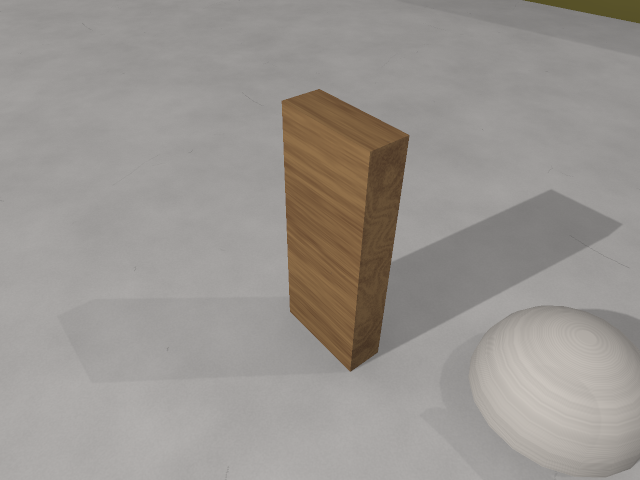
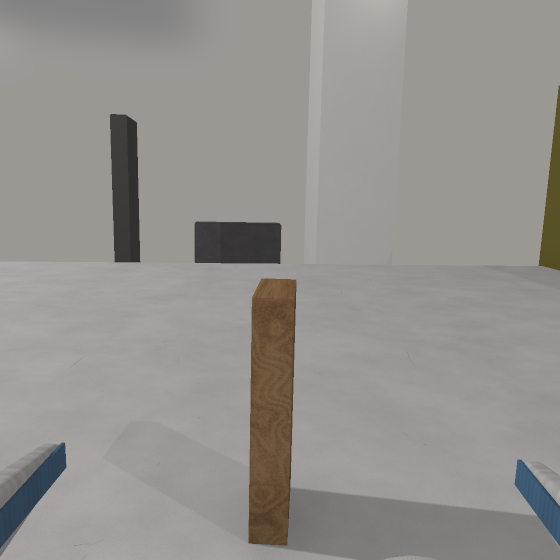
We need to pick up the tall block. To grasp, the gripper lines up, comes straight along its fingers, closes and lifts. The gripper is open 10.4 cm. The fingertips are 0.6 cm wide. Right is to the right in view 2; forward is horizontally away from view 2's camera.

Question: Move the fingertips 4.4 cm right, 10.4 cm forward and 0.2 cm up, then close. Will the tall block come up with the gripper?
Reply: No

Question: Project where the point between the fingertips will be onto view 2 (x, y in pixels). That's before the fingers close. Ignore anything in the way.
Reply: [388, 334]

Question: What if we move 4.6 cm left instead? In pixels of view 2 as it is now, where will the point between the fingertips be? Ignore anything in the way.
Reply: [87, 458]

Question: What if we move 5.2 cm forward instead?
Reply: [285, 381]
